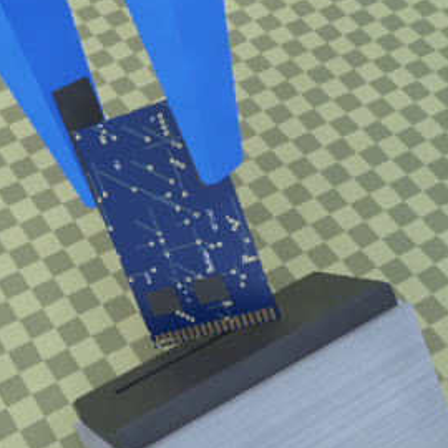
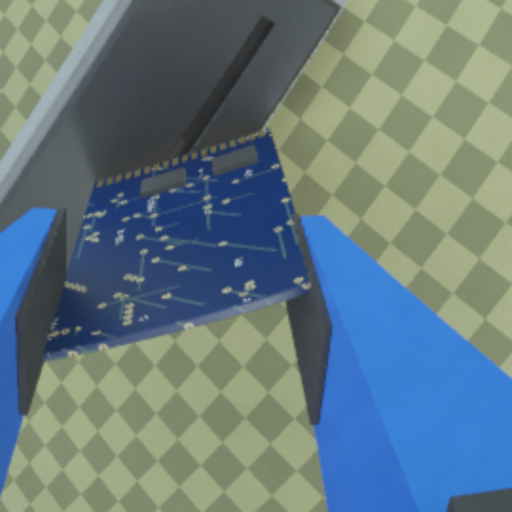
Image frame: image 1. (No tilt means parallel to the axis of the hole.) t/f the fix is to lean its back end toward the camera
false

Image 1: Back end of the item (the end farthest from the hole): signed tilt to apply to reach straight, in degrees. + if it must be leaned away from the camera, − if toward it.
3.0°

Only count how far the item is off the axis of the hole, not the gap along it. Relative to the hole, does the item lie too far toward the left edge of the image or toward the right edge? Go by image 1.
It lies too far toward the right edge.

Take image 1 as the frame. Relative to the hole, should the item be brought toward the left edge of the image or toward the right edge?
It should be brought toward the left edge.

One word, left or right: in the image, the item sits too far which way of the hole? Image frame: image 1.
right

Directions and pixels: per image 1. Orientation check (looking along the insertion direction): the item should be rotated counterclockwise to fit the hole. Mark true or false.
True

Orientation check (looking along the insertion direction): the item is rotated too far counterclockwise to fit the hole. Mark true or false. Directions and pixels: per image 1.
False

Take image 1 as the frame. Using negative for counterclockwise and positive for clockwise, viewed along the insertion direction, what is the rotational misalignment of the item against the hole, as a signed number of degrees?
+39.1°

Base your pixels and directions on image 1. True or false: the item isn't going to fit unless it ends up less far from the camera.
True

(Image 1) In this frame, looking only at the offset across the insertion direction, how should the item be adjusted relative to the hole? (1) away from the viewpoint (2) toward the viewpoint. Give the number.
2

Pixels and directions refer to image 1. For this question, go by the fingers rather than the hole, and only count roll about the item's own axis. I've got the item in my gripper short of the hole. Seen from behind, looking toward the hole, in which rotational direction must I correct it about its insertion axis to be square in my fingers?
Clockwise

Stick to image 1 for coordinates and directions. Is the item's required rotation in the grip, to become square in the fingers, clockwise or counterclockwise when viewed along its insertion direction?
Clockwise
